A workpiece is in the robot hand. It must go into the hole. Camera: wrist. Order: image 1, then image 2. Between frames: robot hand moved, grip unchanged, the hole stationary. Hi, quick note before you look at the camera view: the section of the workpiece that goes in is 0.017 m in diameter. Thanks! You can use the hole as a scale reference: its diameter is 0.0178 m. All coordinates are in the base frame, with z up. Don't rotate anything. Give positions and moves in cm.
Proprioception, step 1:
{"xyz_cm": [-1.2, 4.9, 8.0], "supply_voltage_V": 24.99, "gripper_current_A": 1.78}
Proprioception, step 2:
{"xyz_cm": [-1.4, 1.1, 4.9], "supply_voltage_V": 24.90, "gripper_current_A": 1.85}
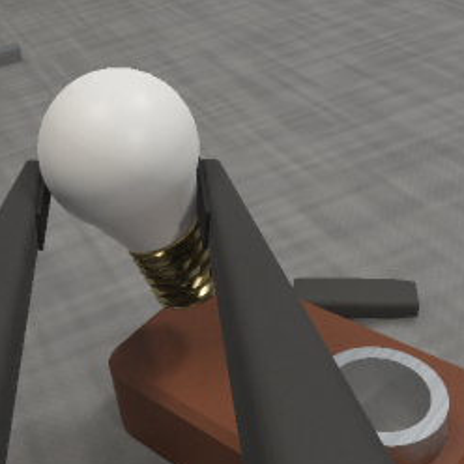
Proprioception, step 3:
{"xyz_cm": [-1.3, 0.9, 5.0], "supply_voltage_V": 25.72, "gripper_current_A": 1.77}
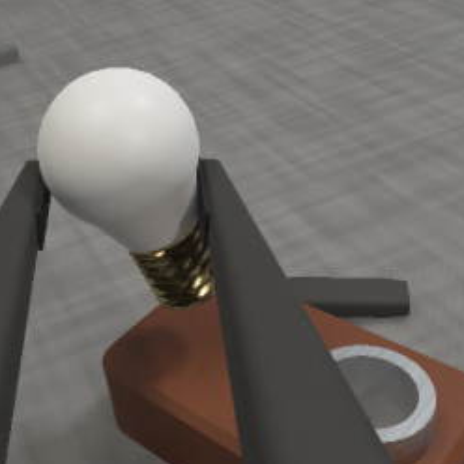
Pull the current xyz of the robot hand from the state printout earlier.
[-1.3, 0.9, 5.0]

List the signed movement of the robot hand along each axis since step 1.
[-0.1, -4.0, -3.0]

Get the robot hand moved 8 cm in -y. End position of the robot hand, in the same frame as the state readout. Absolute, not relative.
[-1.3, -7.1, 5.0]

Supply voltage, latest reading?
25.72 V
